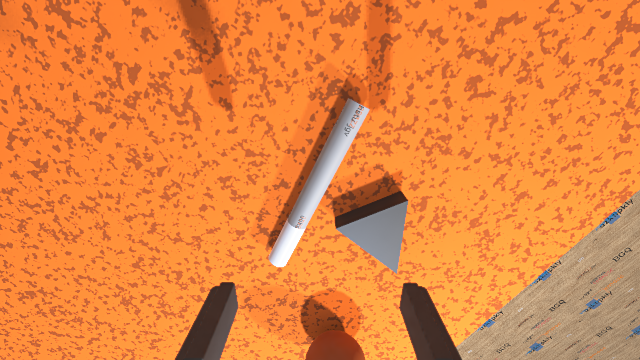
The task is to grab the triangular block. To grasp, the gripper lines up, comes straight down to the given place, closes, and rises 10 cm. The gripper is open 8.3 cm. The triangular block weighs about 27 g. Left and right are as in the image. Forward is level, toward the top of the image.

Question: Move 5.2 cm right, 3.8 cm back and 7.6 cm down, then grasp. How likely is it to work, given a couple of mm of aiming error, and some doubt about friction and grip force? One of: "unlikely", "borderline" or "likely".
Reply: borderline

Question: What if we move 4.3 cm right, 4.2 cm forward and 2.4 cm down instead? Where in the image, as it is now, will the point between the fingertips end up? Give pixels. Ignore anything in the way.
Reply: (399, 200)

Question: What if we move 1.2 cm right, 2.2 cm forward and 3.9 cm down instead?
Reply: (337, 218)

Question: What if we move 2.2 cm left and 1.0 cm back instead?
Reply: (276, 309)

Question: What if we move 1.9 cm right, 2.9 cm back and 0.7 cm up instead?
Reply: (355, 347)
